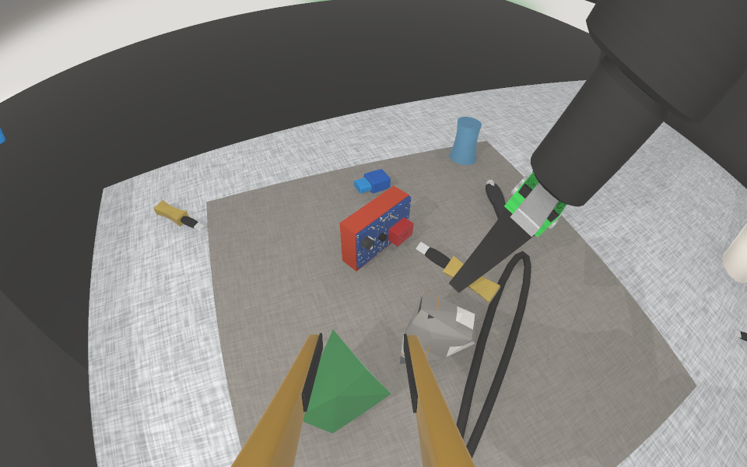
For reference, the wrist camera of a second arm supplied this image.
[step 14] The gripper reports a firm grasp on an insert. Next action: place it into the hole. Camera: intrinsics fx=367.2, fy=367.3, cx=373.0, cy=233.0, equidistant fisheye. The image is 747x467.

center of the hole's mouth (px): [405, 234]
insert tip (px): [418, 245]
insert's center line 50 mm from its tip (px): [478, 284]
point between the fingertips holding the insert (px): [462, 278]
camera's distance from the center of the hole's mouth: 26.9 cm
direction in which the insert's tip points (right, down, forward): [-0.74, -0.49, 0.46]
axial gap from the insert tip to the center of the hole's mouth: 15.9 mm
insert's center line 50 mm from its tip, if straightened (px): [477, 284]
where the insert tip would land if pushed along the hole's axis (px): [401, 233]

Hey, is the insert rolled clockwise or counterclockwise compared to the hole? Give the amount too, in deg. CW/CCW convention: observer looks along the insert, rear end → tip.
Hard to tell from this view: somewhere between 13° counterclockwise and 63° counterclockwise. I'd look again from closer, or from another side.

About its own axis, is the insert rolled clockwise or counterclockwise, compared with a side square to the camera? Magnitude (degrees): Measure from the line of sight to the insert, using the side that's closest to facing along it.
Hard to tell from this view: somewhere between 42° clockwise and 8° counterclockwise. A closer look or another angle would help.

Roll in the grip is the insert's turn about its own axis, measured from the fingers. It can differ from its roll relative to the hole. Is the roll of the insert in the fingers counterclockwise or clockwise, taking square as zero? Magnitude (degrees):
Can't tell exactly from this view: somewhere between 12° clockwise and 38° counterclockwise. A closer look or another angle would help.

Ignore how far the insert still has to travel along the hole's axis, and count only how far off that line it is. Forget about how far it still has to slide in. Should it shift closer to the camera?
No

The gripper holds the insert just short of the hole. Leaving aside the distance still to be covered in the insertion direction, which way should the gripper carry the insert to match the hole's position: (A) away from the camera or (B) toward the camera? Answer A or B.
A
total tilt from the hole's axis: 1°
